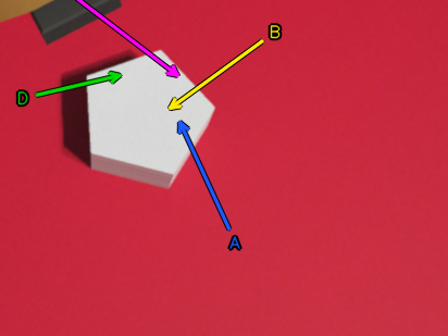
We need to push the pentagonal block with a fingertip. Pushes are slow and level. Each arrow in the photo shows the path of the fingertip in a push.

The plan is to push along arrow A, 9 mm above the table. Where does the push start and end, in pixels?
From [229, 228] to [180, 122]

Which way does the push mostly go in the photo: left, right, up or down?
up

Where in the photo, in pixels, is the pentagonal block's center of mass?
[143, 120]

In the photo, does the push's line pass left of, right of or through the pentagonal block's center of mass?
Right of it

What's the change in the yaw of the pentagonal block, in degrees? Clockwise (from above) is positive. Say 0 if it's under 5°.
-19
